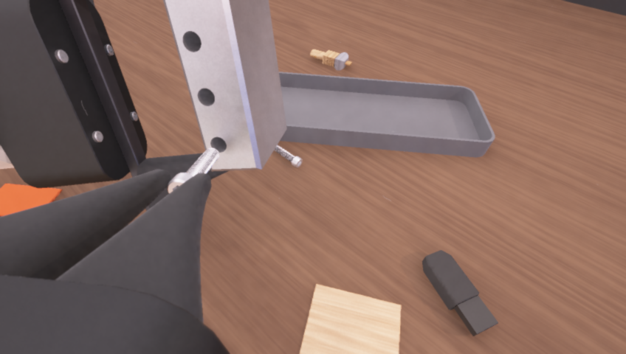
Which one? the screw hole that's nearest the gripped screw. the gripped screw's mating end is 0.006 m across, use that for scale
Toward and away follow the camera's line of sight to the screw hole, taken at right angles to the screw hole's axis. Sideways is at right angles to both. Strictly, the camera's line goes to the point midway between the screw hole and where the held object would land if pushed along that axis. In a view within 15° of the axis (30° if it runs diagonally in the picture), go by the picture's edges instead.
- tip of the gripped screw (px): [212, 153]
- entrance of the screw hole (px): [218, 144]
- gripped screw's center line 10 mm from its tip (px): [203, 164]
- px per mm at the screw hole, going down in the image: 2.4
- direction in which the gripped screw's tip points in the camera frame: [0.08, -0.50, 0.86]
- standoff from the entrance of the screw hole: 5.4 mm
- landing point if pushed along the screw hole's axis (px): [217, 149]

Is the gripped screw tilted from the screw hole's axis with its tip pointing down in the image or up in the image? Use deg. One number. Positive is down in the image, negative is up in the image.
-3

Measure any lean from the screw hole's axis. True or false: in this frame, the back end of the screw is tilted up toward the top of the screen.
False

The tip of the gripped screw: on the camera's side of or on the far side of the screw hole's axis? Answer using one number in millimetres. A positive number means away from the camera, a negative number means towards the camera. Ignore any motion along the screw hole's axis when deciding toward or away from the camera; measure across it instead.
1.8
